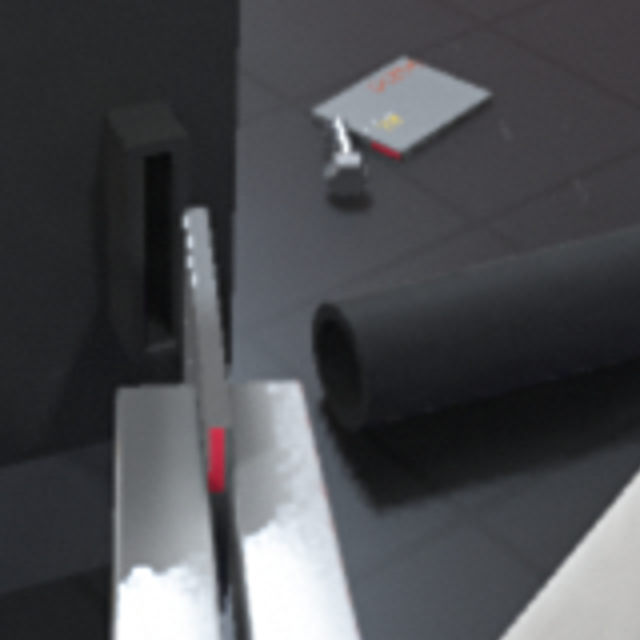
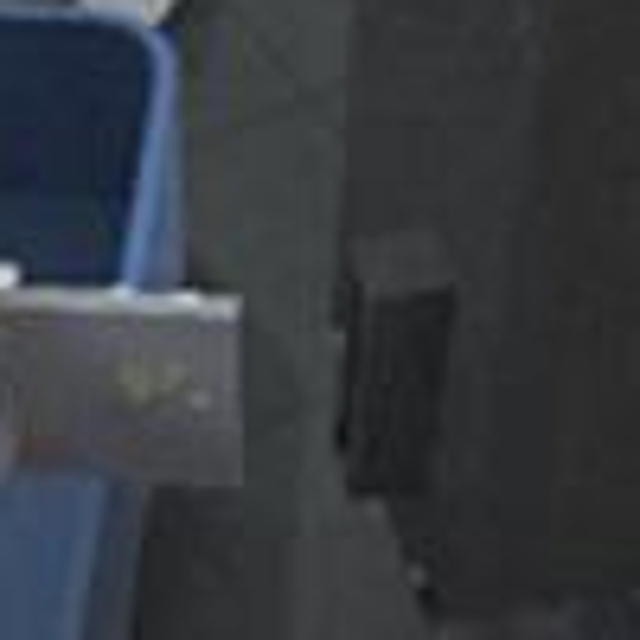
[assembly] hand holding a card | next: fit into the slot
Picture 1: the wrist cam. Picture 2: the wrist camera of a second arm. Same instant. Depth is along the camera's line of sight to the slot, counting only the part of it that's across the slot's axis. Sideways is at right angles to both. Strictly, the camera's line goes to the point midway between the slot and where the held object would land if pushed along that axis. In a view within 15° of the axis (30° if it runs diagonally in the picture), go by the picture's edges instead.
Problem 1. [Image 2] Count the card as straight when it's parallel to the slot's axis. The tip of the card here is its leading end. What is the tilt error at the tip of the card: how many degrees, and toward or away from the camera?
12° toward the camera
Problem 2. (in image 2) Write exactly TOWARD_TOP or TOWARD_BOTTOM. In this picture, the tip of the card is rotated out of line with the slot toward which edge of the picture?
TOWARD_BOTTOM
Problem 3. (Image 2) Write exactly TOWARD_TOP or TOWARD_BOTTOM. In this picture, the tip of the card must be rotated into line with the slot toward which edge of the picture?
TOWARD_TOP
